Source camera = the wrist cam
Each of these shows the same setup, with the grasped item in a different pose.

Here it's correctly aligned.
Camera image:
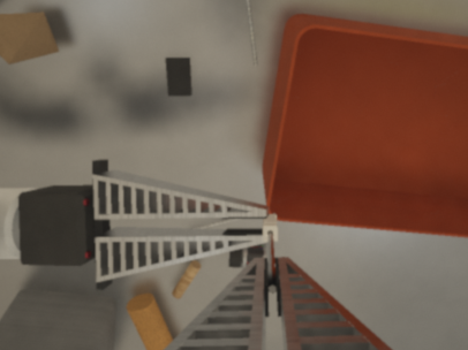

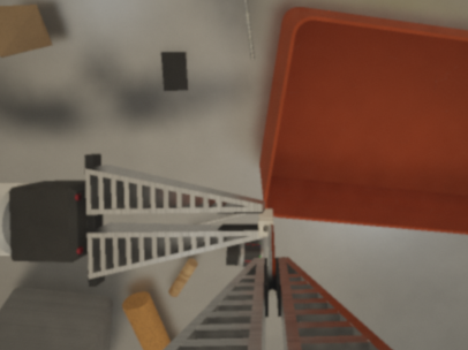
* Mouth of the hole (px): (266, 228)
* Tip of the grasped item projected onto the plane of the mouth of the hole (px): (270, 226)
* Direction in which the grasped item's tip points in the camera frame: [0.02, -0.09, 1.00]

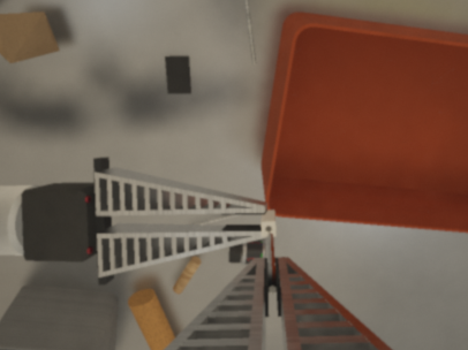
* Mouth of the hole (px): (268, 229)
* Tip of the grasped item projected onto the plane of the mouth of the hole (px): (270, 230)
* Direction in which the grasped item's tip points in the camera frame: [0.02, 0.00, 1.00]

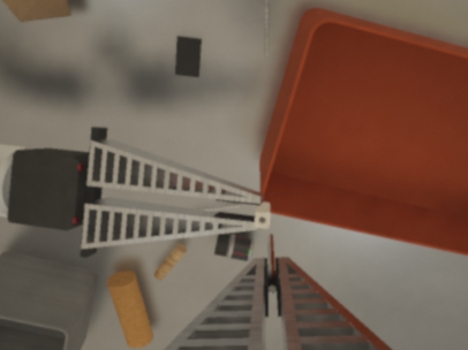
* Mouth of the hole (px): (262, 220)
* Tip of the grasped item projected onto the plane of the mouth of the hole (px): (270, 235)
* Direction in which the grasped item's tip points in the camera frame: [0.02, 0.01, 1.00]

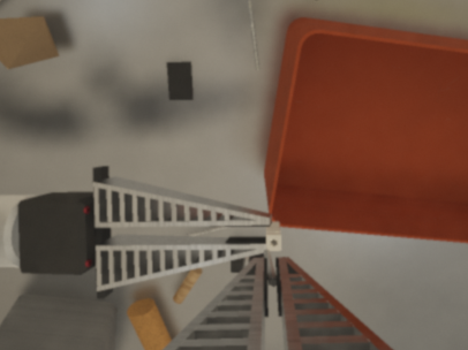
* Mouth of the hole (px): (273, 242)
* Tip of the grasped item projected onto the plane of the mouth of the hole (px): (266, 250)
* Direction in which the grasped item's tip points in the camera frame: [-0.01, 0.16, 0.99]

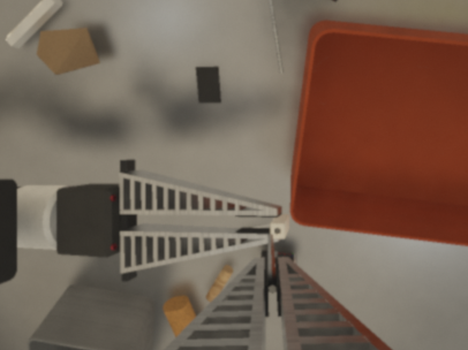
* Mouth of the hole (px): (277, 231)
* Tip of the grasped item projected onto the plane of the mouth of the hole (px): (273, 232)
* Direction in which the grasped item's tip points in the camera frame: [0.02, 0.01, 1.00]

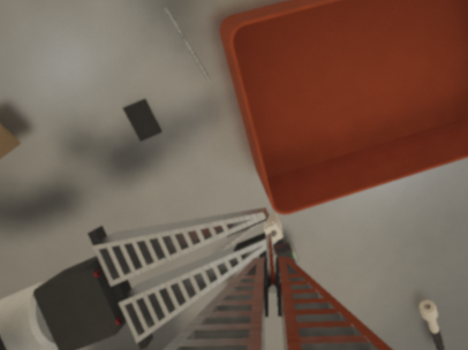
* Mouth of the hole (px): (273, 233)
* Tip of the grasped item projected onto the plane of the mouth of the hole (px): (268, 232)
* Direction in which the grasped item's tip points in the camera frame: [0.01, 0.00, 1.00]

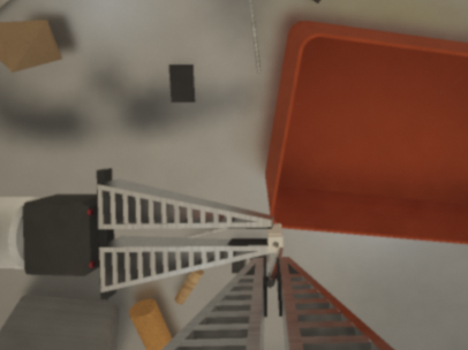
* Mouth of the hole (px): (275, 244)
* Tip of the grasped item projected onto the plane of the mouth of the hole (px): (280, 246)
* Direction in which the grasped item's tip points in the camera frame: [0.11, 0.13, 0.98]
